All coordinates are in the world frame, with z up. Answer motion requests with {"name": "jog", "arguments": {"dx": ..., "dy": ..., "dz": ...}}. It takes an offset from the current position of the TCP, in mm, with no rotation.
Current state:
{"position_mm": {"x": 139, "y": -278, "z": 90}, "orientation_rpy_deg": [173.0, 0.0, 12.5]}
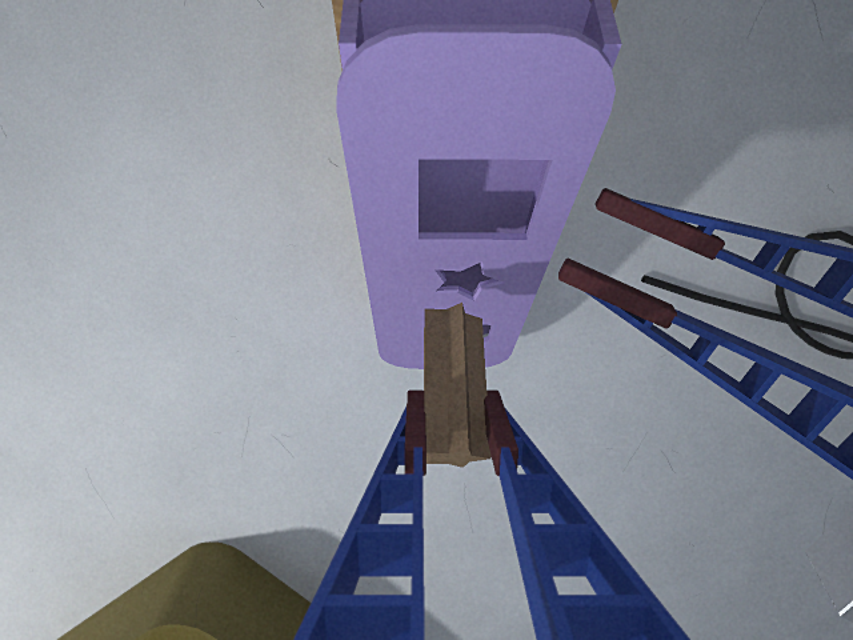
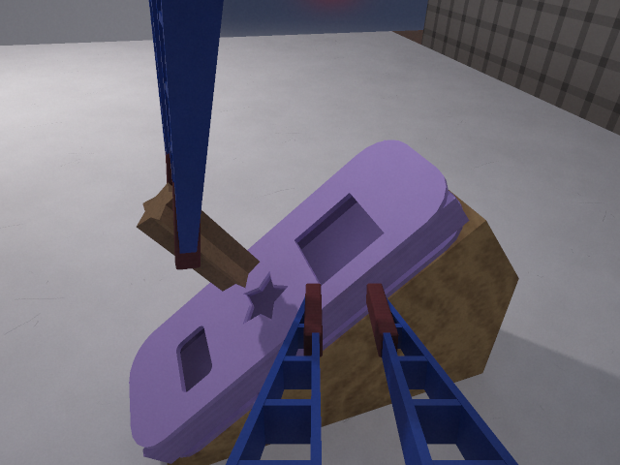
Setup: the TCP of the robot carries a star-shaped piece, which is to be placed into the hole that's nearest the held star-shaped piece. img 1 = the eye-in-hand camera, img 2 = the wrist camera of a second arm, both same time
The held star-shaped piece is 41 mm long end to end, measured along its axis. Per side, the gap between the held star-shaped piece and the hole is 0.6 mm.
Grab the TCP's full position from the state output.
{"x": 139, "y": -278, "z": 90}
